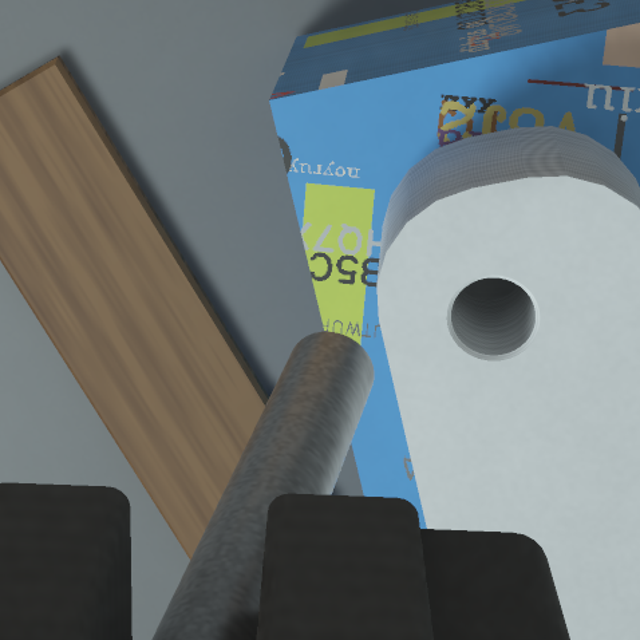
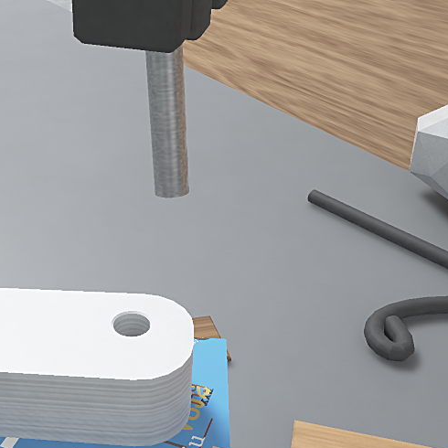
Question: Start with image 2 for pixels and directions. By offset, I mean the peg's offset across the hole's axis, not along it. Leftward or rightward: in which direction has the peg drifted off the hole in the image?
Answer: Rightward

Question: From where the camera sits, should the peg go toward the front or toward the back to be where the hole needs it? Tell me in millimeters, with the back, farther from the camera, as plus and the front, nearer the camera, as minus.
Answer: -11.3 mm

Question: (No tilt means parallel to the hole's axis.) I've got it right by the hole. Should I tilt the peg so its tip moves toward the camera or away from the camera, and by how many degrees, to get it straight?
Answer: Tip away from the camera, 10°

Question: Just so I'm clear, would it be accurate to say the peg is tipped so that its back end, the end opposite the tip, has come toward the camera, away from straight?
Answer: No

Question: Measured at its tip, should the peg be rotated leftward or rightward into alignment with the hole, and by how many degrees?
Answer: Leftward, 4°

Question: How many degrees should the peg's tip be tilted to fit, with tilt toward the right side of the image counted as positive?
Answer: -4°
